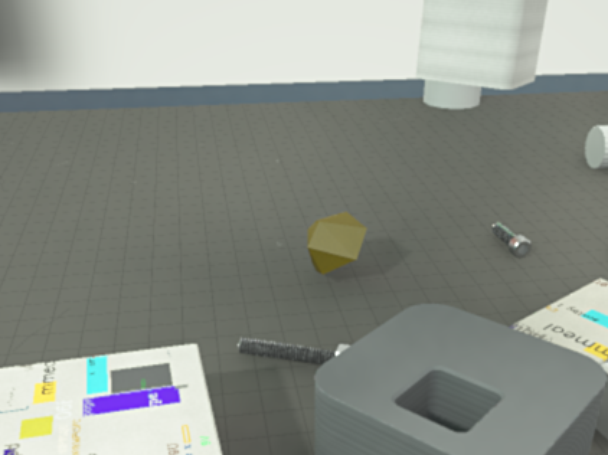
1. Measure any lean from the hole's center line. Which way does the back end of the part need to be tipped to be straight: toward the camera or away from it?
The back end needs to be tipped toward the camera.
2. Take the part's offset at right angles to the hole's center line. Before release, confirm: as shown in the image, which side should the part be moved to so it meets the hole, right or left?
Right
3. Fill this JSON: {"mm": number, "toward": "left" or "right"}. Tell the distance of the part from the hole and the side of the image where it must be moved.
{"mm": 1.9, "toward": "right"}
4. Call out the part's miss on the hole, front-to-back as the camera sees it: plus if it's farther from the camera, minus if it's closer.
+5.3 mm
